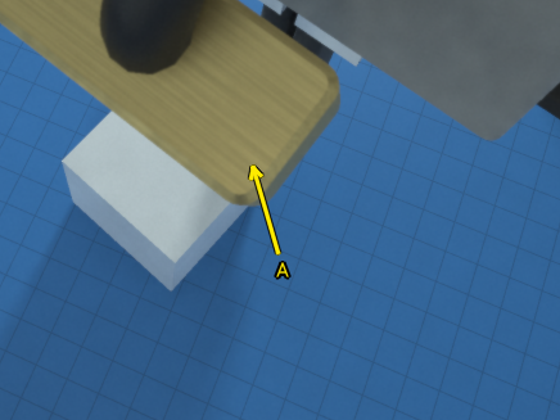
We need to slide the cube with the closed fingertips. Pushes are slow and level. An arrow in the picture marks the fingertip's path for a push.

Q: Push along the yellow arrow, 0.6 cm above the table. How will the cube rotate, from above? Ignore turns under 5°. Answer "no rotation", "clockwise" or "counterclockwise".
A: counterclockwise
